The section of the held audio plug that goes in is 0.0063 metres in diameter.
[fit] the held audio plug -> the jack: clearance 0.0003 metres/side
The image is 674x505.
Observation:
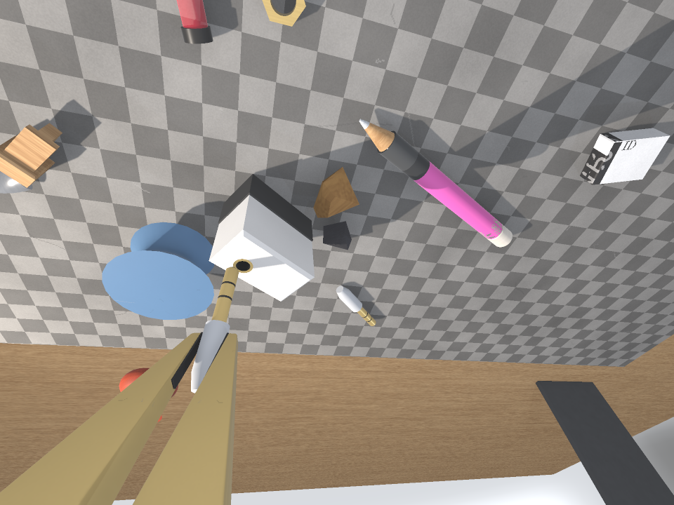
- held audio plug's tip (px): [232, 269]
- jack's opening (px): [243, 266]
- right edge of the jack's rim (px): [250, 267]
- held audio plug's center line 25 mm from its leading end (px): [220, 315]
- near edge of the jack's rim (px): [244, 261]
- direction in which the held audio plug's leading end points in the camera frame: [0.02, -0.78, 0.63]
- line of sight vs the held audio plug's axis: 57 degrees
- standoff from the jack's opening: 1.6 mm
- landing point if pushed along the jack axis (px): [233, 267]
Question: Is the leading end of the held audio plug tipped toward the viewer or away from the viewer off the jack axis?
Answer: toward
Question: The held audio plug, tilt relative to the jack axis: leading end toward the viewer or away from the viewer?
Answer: toward
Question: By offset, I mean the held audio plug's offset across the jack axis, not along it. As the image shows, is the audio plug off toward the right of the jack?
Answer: No
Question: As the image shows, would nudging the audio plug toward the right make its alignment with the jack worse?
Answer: No
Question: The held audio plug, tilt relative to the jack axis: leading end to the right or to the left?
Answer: right
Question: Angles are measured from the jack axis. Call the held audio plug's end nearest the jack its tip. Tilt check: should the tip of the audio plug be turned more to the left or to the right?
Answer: left
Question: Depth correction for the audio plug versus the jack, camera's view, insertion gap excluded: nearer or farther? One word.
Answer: nearer
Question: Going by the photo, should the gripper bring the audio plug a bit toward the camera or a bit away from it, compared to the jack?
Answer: A bit toward the camera, 1.8 mm.
